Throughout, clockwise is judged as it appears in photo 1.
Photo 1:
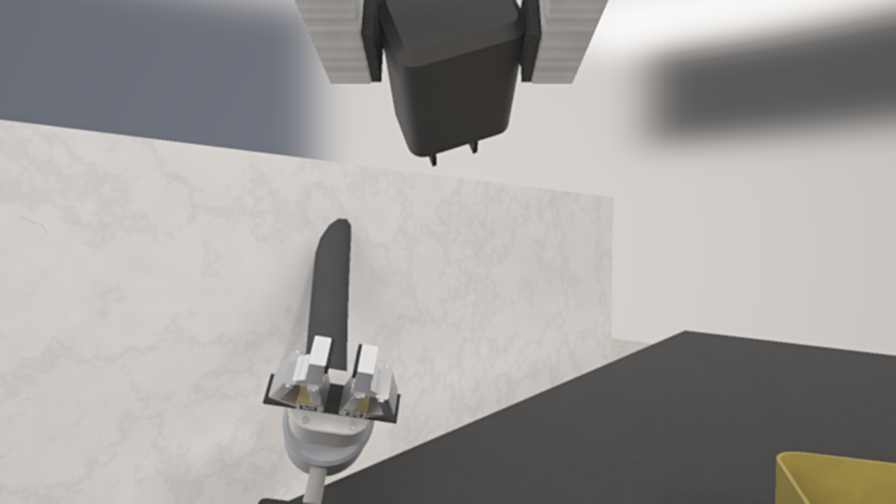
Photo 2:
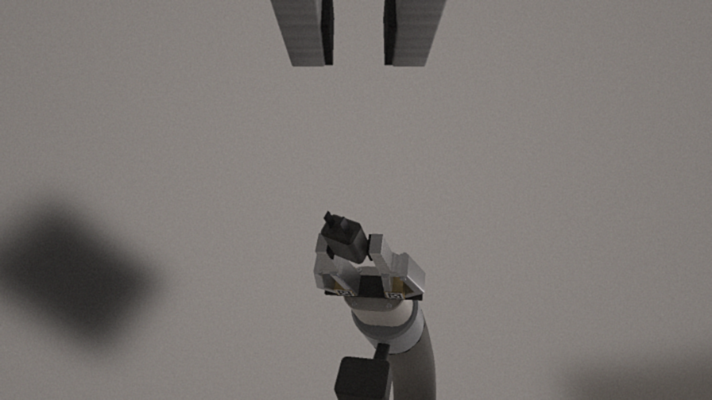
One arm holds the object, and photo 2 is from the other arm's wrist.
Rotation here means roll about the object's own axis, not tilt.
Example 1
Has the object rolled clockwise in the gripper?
No
